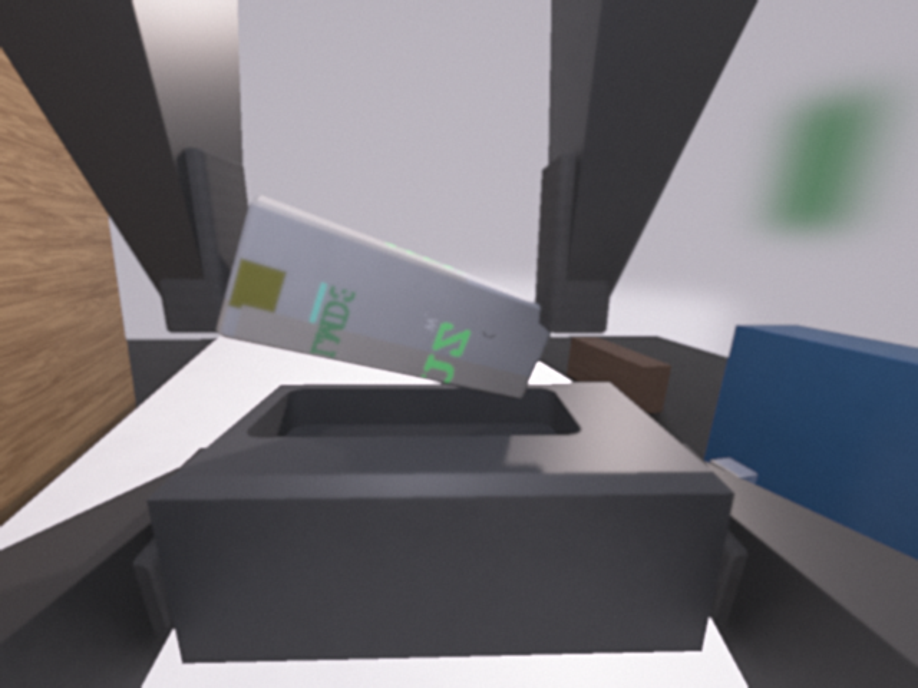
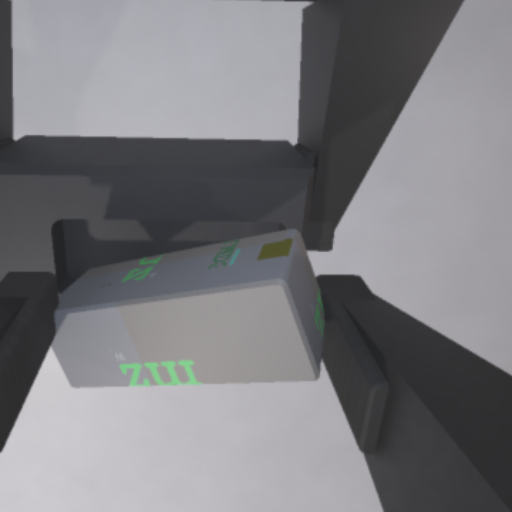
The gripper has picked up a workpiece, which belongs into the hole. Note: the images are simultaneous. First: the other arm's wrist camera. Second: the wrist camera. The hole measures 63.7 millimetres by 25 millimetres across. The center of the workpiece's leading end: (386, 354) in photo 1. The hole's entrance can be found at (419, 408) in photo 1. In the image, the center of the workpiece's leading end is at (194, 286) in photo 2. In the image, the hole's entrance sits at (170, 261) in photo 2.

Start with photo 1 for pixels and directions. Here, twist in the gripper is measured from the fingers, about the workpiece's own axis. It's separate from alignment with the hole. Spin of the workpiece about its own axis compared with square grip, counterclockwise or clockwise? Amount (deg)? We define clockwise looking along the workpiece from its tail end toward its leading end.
counterclockwise, 24°
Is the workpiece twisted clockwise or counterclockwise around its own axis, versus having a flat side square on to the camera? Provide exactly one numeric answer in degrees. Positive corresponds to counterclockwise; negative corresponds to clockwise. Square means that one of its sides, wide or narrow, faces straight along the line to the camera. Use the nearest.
21
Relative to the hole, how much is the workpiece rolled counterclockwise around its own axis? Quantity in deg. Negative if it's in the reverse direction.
23
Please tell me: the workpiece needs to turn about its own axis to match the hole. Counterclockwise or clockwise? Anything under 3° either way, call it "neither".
clockwise
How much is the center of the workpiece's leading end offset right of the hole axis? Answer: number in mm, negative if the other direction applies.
-7
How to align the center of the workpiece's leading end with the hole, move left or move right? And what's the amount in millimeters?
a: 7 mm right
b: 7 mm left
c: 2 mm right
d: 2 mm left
a
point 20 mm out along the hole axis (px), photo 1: (418, 316)
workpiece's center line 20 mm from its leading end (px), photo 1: (420, 262)
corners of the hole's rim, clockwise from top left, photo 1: (238, 437), (291, 388), (552, 387), (587, 435)
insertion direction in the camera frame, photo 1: [-0.01, 0.97, 0.25]
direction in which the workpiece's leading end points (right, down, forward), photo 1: [-0.37, 0.91, 0.21]
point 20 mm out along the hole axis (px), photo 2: (165, 308)
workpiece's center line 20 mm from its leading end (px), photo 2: (159, 342)
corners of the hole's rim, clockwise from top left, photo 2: (49, 218), (288, 222), (280, 300), (58, 298)
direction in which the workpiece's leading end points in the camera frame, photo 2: [0.34, -0.30, 0.89]
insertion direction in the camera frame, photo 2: [-0.02, -0.31, 0.95]
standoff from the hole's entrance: 12 mm
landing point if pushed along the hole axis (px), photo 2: (194, 260)
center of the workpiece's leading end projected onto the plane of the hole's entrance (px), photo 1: (388, 409)
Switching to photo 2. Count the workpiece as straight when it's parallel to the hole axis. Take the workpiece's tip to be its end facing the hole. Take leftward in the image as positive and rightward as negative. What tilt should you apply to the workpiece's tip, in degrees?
21°
